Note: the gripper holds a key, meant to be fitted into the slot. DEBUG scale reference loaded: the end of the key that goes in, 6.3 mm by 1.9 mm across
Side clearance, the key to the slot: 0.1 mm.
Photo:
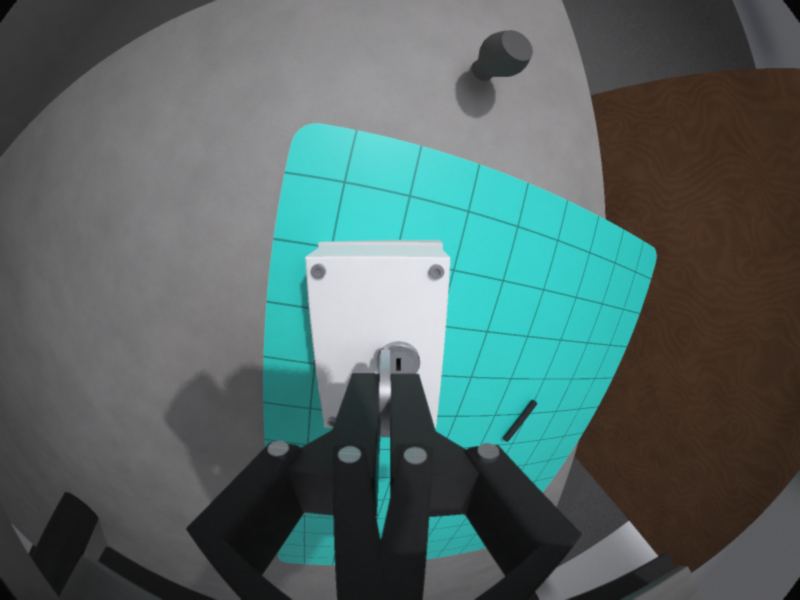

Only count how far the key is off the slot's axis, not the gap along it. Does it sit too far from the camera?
No.
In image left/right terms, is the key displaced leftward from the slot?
Yes
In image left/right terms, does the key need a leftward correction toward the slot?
No
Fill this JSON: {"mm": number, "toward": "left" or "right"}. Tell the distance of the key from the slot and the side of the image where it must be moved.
{"mm": 5.2, "toward": "right"}
